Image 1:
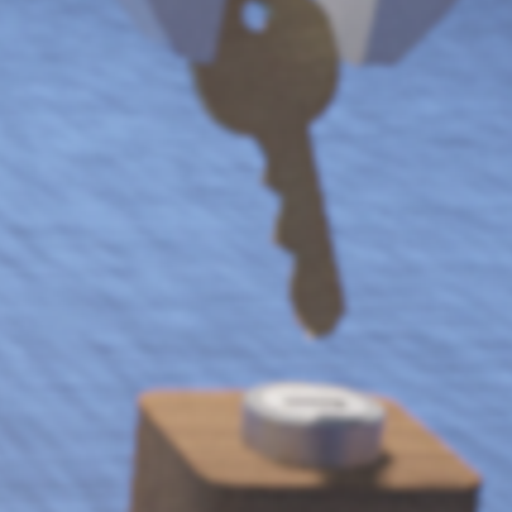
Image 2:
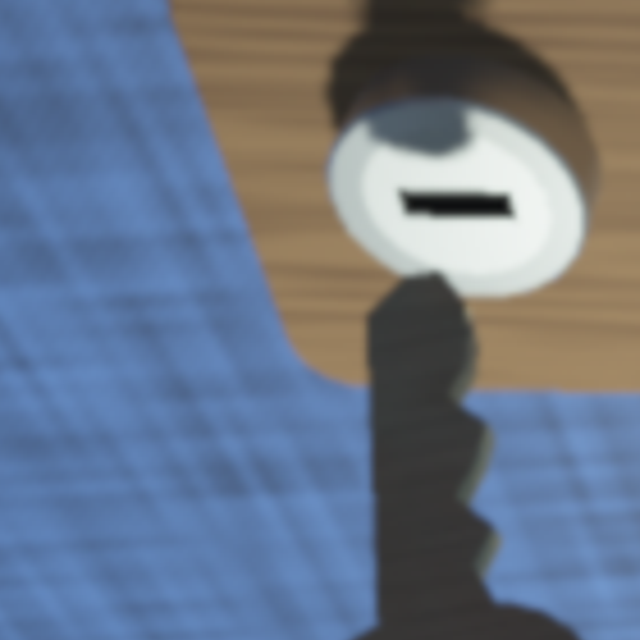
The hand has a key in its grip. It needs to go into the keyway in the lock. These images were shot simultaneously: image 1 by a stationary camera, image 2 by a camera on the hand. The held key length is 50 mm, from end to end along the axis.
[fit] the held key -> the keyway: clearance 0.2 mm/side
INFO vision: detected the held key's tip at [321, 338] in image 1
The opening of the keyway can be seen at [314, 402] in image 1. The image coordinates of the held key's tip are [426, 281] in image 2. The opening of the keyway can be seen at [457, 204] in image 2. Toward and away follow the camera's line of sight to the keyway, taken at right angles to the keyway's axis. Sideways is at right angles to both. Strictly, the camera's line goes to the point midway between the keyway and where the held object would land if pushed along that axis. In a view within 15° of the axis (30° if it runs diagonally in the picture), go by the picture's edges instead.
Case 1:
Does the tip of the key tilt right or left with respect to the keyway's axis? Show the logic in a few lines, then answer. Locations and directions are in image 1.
Tip at [321, 338]
30 mm back along its center line: [278, 128]
If it were straight, that would be at [343, 128]
The difference has a component of 65.8 px left
At about 7.19 px/mm, that's 65.8 / 7.19 = 9.2 mm
Its rear end leans asin(9.2 / 30) = 18° that way, so its tip points right
=> right
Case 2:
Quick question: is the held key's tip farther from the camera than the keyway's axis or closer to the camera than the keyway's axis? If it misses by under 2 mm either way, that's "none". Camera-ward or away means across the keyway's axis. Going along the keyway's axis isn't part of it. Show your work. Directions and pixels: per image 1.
Image 1: tip at [321, 338], keyway at [314, 402]
Image 2: tip at [426, 281], keyway at [457, 204]
Let g be the gap along the axis, d the offset away from image 1's camera, and s the offset to the right in image 1
s ≈ 0.0 mm
In image 1 it looks 9.1 mm out along the axis: 0.96 g + 0.26 d = 9.1
In image 2 it looks 6.4 mm out along the axis: 0.67 g + 0.73 d + 0.1 s = 6.4
Solving: g = 9.5 mm, d = 0.1 mm
=> none
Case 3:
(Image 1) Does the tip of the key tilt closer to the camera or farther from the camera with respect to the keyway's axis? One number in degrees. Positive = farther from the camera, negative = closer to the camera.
-10
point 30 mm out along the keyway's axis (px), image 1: [336, 195]
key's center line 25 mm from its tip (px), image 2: [443, 567]
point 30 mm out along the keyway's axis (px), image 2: [349, 473]
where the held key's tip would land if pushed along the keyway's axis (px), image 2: [457, 204]
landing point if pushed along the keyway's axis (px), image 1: [314, 402]
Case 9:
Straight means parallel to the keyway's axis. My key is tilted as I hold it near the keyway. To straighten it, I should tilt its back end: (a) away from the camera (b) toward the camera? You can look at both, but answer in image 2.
b
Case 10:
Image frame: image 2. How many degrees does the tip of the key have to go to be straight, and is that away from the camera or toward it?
7°, away from the camera
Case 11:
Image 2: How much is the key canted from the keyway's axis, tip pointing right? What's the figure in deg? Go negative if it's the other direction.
-19
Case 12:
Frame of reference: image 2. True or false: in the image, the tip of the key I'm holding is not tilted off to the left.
False
